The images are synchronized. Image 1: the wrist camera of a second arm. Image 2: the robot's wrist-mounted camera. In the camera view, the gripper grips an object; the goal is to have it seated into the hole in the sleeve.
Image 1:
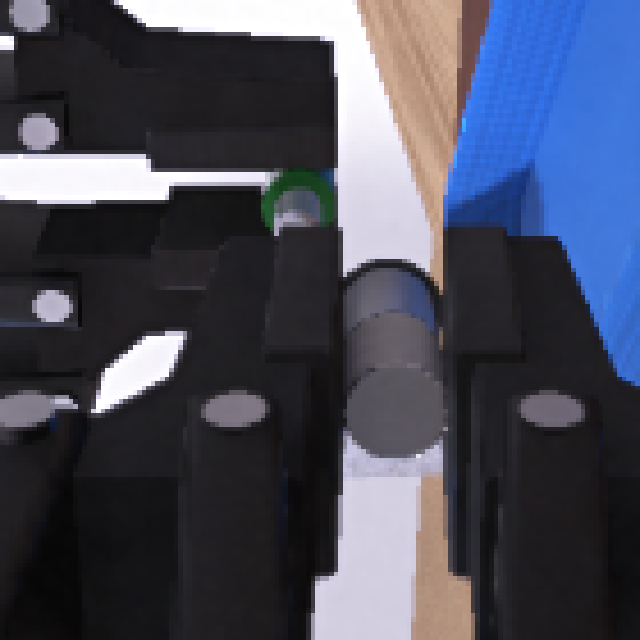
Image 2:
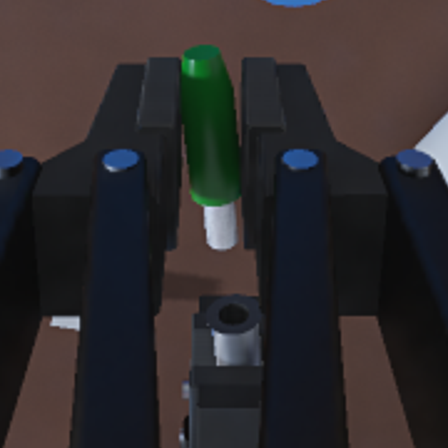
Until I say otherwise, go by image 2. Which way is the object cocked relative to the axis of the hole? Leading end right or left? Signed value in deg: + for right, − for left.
0
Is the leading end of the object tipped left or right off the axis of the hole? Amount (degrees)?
0°
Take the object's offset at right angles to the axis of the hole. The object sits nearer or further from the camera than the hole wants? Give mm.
Nearer, 10 mm.
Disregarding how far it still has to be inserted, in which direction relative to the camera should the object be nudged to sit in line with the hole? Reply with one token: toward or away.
away
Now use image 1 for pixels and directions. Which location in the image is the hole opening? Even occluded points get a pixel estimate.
(387, 311)
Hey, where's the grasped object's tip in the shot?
(297, 235)
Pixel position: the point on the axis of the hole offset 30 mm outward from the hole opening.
(379, 219)
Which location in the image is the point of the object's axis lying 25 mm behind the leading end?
(301, 174)
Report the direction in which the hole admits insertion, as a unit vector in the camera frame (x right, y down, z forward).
[0.04, 0.21, -0.98]
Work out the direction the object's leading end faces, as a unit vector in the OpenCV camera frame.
[0.04, 0.21, -0.98]
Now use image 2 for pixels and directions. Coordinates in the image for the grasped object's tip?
(223, 243)
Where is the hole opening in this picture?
(234, 314)
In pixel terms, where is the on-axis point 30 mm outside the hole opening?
(219, 185)
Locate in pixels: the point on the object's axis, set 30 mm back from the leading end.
(206, 94)
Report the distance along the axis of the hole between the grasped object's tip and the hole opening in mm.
24 mm
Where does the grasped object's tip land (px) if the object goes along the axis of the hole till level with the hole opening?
(235, 350)
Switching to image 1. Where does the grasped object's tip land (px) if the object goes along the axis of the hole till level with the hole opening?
(291, 312)
